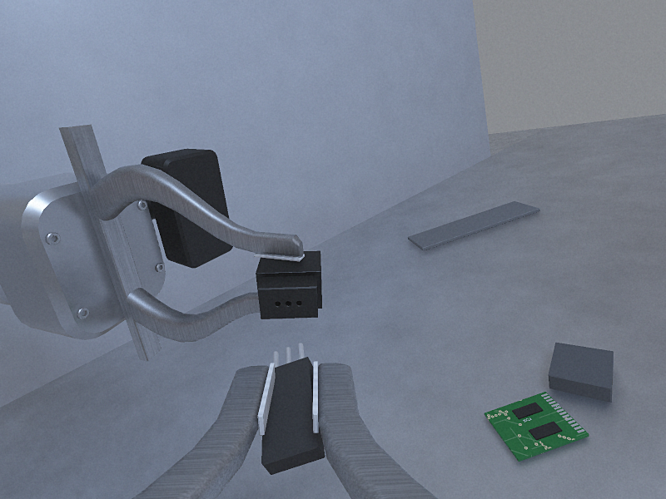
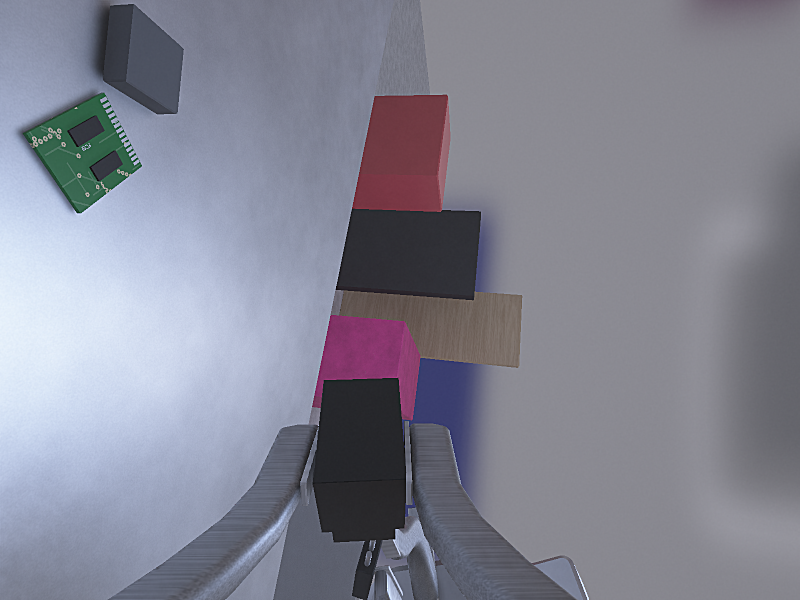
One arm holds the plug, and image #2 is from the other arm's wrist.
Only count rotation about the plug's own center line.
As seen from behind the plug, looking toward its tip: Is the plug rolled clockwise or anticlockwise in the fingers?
anticlockwise
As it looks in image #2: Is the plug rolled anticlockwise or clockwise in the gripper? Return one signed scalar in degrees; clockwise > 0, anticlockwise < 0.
17
